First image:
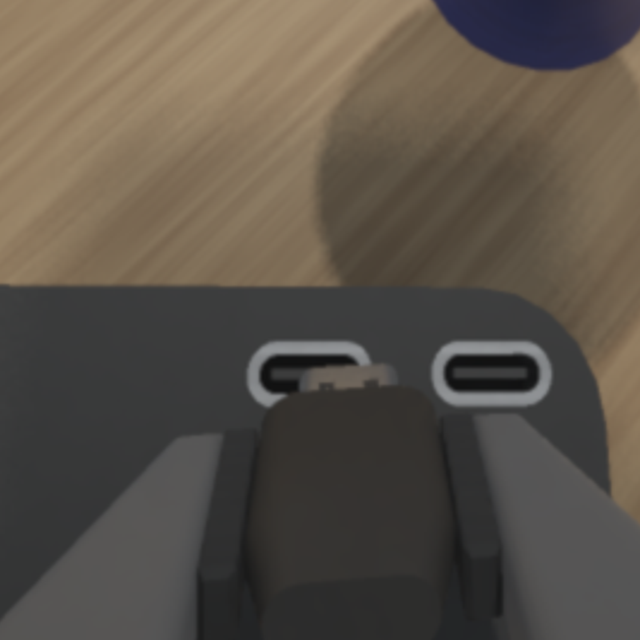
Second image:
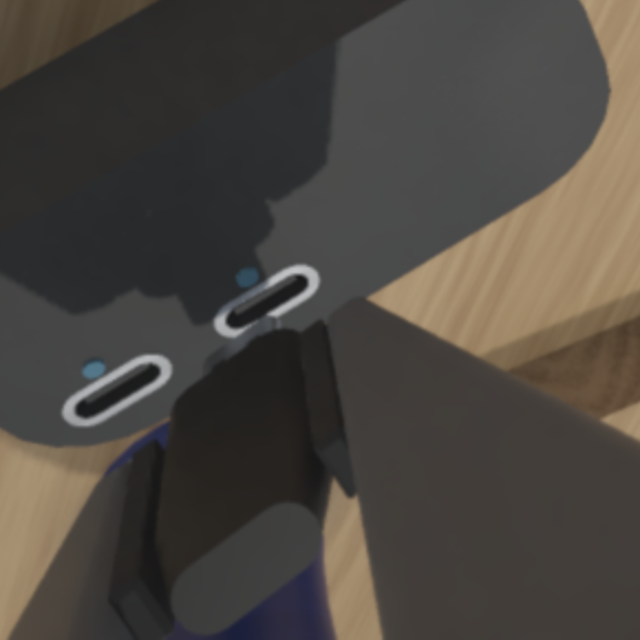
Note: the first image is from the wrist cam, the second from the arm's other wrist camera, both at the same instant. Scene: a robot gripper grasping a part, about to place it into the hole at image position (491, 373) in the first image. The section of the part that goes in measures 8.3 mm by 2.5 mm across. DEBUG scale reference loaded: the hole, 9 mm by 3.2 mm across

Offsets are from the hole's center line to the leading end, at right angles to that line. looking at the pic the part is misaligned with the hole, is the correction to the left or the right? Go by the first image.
to the right

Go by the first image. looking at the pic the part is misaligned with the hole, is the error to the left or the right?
to the left

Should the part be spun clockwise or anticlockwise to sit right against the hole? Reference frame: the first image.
clockwise

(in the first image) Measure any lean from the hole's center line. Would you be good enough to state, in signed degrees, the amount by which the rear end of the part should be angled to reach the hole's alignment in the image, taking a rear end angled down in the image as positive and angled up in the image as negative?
-27°

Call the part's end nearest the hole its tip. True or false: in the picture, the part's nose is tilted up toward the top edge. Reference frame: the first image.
True
